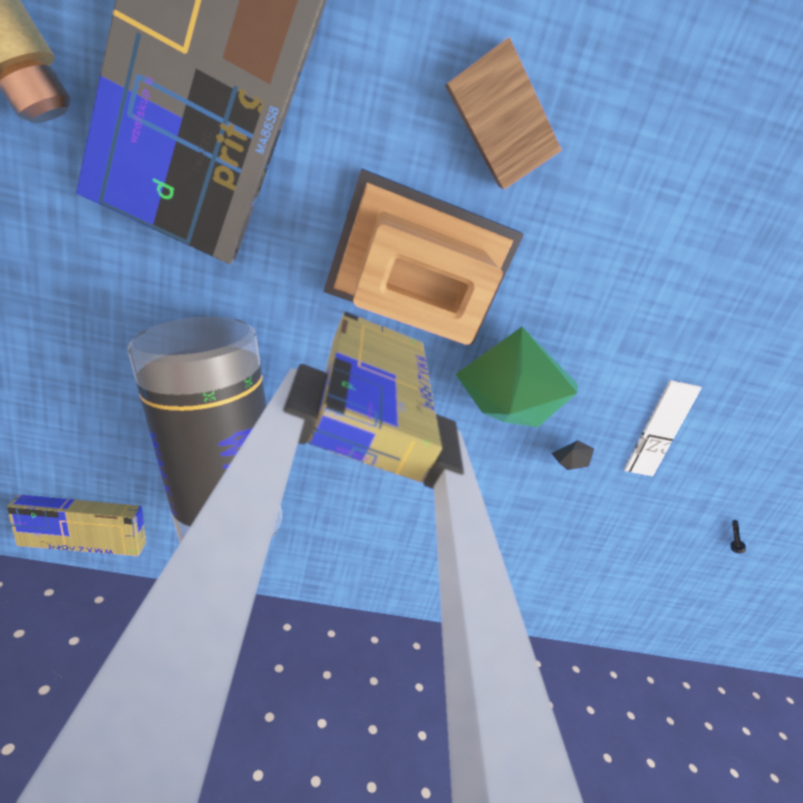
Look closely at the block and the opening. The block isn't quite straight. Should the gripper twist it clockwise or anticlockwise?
anticlockwise
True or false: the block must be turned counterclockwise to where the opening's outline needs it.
True
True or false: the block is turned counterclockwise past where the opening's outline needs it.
False
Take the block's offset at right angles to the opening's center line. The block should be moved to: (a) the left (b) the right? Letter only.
b
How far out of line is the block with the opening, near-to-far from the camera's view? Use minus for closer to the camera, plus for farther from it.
+7 mm
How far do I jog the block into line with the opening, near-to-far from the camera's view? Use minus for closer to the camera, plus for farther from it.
-7 mm
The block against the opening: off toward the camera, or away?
away
